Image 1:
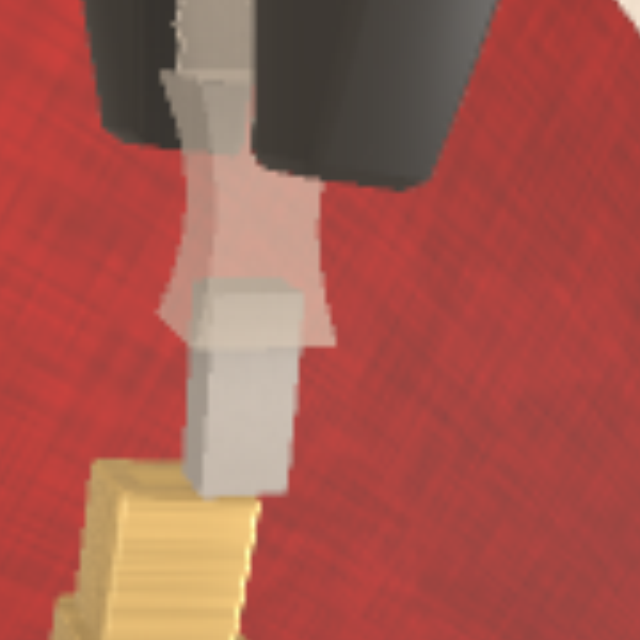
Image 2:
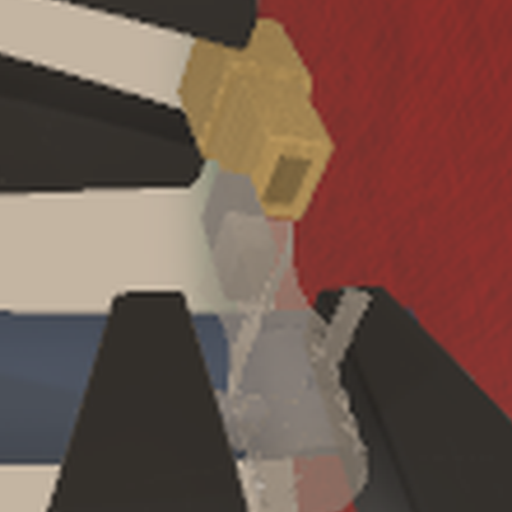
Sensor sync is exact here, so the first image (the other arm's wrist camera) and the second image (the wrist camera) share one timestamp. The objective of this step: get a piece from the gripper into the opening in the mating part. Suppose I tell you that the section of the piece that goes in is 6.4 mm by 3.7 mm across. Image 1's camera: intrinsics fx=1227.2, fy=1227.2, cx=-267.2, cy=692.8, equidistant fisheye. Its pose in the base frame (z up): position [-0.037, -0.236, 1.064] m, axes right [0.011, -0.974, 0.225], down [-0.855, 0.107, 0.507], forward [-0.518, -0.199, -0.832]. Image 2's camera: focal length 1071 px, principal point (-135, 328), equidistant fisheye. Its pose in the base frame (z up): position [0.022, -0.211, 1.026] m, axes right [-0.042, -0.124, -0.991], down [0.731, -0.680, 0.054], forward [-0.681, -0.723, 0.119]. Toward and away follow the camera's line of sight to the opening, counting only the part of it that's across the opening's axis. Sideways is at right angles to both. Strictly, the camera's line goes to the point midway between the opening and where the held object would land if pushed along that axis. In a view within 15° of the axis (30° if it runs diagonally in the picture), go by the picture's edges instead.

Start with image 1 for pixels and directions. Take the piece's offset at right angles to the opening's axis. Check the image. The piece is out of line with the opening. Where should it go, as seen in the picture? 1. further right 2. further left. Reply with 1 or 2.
2

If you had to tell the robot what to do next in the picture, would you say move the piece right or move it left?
I'd say move it left.

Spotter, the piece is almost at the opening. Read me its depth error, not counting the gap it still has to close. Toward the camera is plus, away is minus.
+6.6 mm

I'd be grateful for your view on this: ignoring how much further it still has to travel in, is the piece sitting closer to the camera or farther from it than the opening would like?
closer

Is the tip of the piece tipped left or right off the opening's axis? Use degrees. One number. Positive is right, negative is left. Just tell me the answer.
3

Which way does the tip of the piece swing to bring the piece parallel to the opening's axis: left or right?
Left

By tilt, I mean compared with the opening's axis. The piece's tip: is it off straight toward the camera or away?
Away, by 7°.

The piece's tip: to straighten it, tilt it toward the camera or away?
Toward, by 7°.

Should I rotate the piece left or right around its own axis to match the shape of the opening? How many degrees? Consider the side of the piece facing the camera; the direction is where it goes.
Left, 1 deg
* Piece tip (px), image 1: (233, 484)
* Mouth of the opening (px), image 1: (175, 477)
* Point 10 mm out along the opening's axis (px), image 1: (191, 346)
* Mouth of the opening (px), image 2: (286, 181)
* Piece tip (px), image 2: (224, 196)
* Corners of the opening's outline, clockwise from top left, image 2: (280, 155), (312, 159), (291, 206), (260, 202)
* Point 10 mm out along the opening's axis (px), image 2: (313, 242)
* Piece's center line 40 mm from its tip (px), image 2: (311, 475)
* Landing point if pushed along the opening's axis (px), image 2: (219, 183)
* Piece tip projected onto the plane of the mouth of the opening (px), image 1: (229, 514)

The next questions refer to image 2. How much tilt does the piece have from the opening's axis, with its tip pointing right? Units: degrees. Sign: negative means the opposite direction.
1

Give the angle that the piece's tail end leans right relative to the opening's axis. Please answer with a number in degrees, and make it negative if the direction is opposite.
-1
